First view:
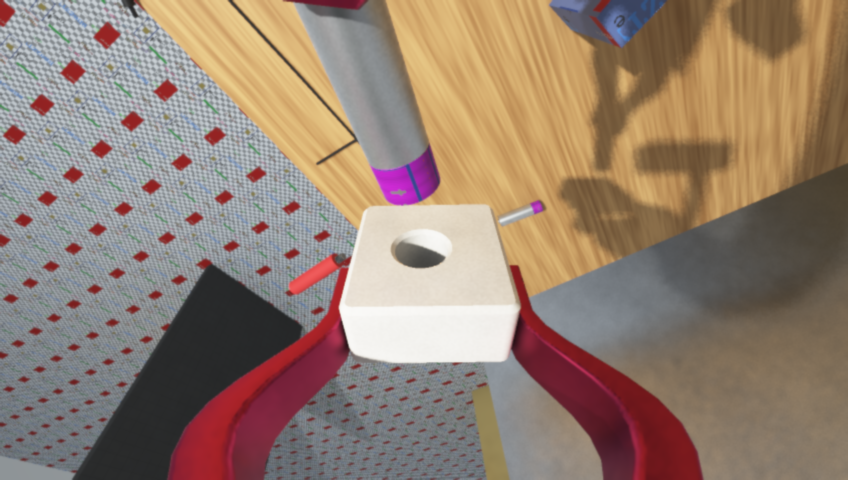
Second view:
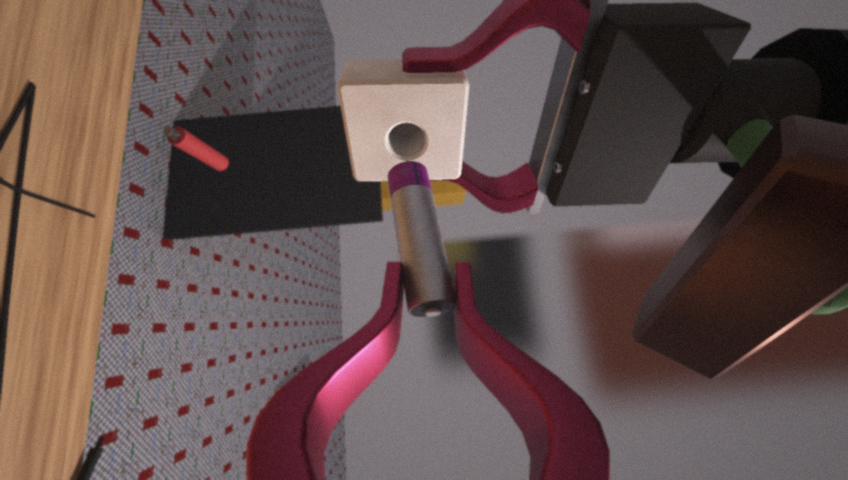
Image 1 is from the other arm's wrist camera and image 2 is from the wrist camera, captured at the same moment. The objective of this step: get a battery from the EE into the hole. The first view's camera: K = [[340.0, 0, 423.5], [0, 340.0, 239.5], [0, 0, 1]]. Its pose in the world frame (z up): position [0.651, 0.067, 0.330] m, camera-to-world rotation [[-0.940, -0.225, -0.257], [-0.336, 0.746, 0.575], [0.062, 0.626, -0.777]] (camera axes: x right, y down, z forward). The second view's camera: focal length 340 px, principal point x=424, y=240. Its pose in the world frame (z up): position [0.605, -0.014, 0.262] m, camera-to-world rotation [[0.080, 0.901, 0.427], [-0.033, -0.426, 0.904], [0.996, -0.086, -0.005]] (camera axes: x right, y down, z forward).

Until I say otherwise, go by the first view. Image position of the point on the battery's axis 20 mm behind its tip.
x=382, y=110
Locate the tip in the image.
x=412, y=187
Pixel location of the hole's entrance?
x=421, y=247
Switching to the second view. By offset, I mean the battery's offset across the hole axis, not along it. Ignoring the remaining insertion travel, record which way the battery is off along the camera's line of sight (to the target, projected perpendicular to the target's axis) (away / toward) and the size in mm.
Away, 1.7 mm
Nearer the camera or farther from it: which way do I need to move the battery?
Nearer the camera.
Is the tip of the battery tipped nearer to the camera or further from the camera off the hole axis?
Nearer
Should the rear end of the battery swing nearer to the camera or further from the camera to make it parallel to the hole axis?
Nearer
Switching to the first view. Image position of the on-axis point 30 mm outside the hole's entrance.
x=417, y=143
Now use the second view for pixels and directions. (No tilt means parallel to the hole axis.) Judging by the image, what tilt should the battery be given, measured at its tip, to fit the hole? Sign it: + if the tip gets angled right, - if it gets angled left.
8°
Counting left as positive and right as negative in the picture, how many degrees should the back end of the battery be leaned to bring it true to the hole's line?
8°
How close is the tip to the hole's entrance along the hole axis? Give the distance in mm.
19.1 mm
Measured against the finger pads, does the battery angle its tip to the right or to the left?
Left
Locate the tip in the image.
x=407, y=174
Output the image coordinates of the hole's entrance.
x=406, y=141
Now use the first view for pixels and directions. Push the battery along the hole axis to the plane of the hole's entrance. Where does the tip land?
x=415, y=247
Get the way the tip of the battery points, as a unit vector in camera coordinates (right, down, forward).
[0.28, 0.67, 0.69]
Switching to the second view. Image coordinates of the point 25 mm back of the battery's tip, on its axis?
x=418, y=234
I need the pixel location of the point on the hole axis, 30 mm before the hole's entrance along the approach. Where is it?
x=407, y=189
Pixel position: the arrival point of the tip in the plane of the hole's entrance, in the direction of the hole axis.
x=407, y=145
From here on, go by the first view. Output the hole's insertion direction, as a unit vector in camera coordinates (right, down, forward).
[0.02, 0.79, 0.61]
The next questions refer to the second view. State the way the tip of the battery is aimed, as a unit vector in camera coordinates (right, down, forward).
[-0.17, -0.86, 0.47]
